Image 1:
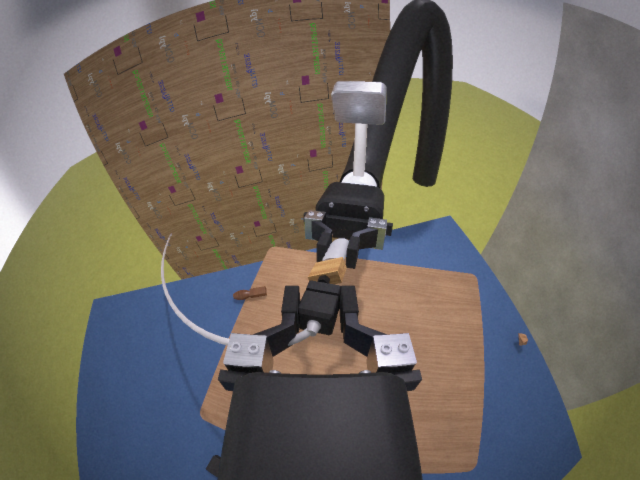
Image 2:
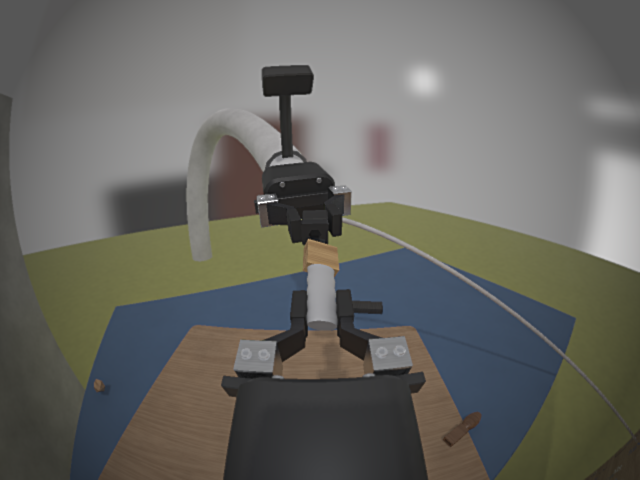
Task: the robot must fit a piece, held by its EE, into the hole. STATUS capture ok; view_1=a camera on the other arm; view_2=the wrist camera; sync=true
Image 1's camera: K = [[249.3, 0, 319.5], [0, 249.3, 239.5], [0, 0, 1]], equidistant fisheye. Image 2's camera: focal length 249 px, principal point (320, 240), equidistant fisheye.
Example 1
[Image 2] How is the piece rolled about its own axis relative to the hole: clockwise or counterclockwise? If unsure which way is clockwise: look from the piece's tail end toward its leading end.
Clockwise

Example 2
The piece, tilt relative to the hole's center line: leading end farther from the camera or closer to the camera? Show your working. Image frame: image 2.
Leading end at (320, 242)
50 mm back along its center line: (321, 302)
If it were straight, that would be at (321, 292)
The difference has a component of 11.3 px farther from the camera
At about 1.27 px/mm, that's 11.3 / 1.27 = 8.9 mm
Its tail end leans asin(8.9 / 50) = 10° that way, so its leading end points closer to the camera
Answer: Closer
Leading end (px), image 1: (322, 284)
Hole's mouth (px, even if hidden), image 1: (325, 293)
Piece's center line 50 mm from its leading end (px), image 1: (337, 251)
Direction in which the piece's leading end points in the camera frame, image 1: [-0.24, 0.37, -0.90]
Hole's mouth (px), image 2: (315, 234)
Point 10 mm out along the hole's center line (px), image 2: (314, 242)
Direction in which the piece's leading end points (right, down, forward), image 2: [-0.02, -0.68, 0.74]
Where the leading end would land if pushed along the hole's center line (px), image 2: (320, 235)
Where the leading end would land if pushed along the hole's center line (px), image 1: (319, 293)

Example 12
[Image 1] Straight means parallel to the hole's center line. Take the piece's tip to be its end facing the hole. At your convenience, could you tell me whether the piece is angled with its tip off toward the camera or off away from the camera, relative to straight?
Toward

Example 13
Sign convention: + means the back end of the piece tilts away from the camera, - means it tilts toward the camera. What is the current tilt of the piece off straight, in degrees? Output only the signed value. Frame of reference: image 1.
+10
